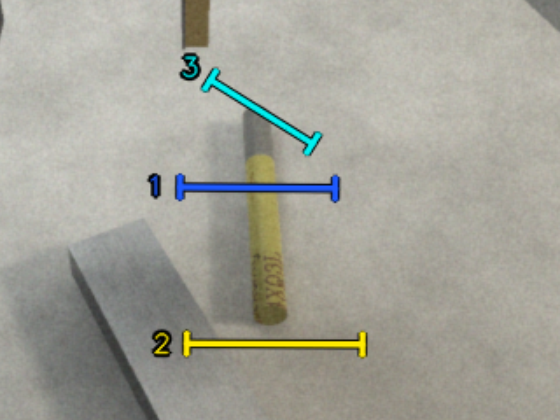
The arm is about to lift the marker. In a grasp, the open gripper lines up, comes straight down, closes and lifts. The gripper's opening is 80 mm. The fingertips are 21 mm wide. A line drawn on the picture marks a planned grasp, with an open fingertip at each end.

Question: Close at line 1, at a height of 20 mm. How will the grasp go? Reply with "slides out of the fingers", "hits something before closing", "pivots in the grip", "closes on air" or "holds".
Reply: closes on air
